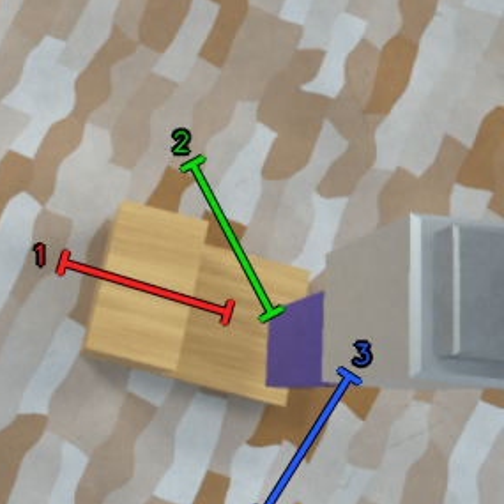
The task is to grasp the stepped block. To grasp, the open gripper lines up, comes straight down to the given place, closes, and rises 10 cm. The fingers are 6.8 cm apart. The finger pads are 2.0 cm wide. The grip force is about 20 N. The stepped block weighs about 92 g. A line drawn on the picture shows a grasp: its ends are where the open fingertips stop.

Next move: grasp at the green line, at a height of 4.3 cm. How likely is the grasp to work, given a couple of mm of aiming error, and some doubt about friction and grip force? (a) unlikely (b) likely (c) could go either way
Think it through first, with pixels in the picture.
Open fingertips: (192, 163) and (271, 313)
Way in: clear.
The fingers overlap it by 1.0 cm from their tips.
They only catch its edge, so the first finger pushes it aside.
Answer: a
